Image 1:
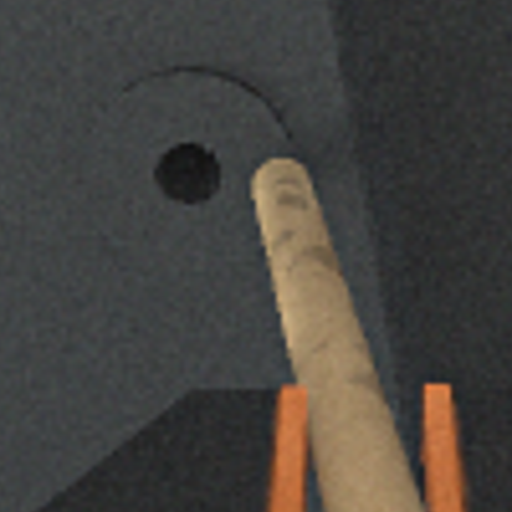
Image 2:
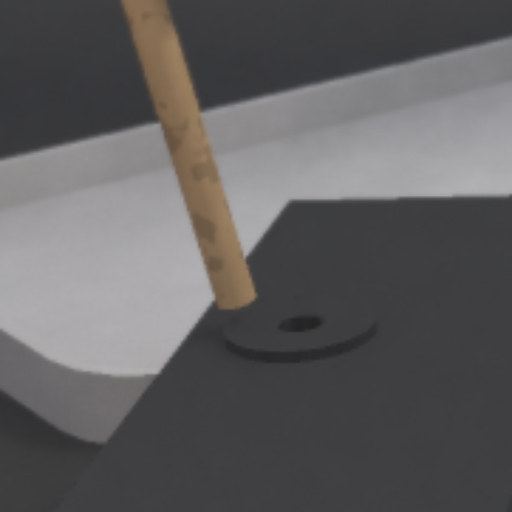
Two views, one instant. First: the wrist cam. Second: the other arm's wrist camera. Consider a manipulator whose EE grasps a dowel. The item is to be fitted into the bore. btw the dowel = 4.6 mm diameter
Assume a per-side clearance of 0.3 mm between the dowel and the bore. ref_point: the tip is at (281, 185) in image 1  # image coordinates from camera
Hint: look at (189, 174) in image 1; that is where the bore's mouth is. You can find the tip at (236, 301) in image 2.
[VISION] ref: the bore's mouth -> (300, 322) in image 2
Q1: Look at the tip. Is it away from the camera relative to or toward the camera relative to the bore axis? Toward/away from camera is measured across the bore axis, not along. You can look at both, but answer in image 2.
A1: Away
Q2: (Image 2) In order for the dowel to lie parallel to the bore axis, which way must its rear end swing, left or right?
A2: Right
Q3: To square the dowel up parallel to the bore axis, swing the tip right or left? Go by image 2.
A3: Left
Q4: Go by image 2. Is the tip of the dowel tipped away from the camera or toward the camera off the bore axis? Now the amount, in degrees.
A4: Away, 0.4°
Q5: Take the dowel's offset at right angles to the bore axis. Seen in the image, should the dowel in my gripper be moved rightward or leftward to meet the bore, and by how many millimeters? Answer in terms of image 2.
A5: Rightward, 6.9 mm
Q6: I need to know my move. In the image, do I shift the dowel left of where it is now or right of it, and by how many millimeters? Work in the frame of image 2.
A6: Right of it, 6.9 mm
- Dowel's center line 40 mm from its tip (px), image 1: (347, 417)
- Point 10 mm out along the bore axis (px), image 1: (173, 226)
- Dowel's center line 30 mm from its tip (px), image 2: (161, 58)
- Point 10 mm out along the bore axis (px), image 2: (291, 240)
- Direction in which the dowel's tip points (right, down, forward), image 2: [0.24, 0.92, 0.30]
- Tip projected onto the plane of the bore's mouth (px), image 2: (239, 320)
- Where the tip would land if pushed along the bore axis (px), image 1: (282, 174)
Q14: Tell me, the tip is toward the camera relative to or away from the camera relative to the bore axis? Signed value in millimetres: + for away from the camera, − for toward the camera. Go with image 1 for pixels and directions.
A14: -1.8
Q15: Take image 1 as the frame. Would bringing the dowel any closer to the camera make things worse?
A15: Yes
